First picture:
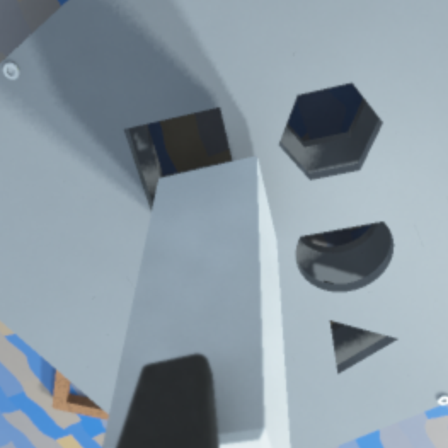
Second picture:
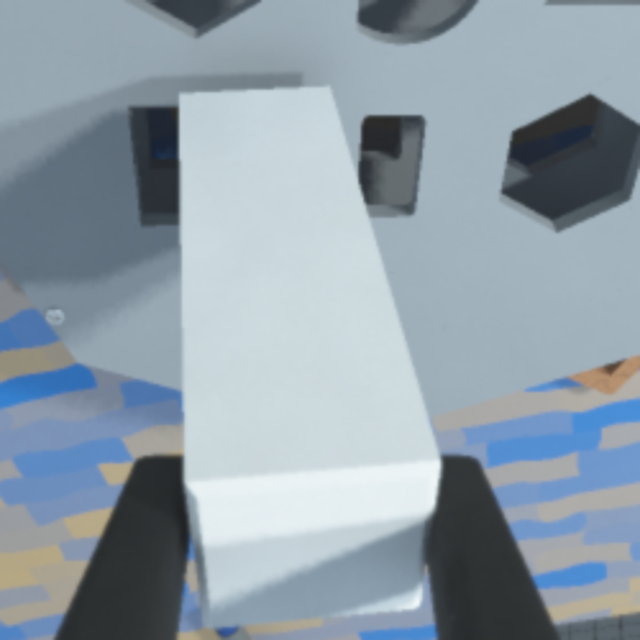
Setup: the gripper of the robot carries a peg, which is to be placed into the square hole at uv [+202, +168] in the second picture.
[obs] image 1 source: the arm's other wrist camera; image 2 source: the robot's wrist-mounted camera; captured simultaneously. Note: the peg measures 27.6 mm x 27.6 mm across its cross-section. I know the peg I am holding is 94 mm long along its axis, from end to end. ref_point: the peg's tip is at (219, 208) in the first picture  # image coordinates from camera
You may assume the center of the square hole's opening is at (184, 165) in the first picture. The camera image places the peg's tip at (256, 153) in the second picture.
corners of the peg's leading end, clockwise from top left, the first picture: (164, 179), (253, 158), (271, 235), (190, 252)
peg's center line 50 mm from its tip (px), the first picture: (213, 324)
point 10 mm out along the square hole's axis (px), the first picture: (181, 180)
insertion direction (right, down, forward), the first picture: [0.06, -0.64, 0.77]
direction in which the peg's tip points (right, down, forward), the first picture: [0.05, -0.69, 0.73]
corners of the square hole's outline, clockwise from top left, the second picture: (127, 106), (269, 106), (270, 225), (140, 226)
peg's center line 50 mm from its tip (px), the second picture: (280, 317)
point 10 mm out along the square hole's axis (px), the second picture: (200, 194)
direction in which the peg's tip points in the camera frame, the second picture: [-0.11, -0.65, 0.75]
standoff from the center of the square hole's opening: 8.7 mm
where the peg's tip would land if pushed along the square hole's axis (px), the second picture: (256, 132)
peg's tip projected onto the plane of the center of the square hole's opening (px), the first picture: (221, 194)
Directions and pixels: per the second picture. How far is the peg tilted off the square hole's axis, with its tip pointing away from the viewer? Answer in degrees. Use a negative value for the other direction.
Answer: 0
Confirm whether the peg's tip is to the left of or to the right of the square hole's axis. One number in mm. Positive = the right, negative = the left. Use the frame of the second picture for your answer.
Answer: 10.7
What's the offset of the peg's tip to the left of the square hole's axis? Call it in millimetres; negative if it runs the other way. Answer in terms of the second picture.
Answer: -10.7
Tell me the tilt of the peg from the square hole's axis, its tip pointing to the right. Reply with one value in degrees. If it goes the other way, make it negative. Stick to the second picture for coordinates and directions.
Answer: -4
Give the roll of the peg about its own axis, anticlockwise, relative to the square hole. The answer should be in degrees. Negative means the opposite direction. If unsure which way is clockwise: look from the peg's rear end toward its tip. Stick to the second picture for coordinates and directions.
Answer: 1
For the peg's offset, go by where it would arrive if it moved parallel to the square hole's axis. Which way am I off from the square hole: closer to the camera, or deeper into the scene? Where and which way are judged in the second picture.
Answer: Closer to the camera.
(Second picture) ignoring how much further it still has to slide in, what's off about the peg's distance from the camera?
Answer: it's too close
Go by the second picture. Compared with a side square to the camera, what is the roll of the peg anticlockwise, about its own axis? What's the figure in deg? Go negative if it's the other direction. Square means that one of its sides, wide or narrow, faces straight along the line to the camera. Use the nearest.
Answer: -5
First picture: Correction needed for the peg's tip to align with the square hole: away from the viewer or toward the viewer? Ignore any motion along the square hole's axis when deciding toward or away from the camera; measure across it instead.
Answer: toward
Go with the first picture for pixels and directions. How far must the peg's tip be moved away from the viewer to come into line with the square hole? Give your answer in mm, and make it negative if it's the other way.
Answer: -7.3
